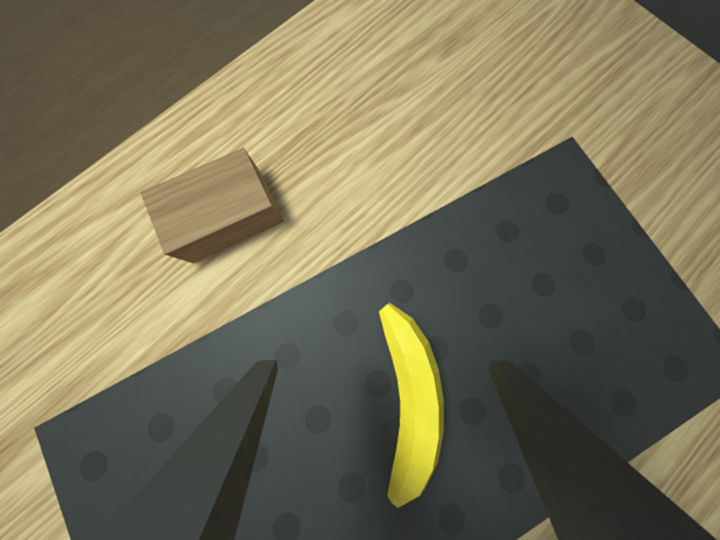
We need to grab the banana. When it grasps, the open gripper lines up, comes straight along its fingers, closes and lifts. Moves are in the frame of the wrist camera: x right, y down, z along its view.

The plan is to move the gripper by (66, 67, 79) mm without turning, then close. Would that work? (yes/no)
no

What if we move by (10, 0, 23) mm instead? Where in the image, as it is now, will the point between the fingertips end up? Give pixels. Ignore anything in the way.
(400, 346)

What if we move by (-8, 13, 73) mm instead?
(361, 344)

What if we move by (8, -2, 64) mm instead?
(386, 324)

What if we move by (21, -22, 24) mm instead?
(424, 299)
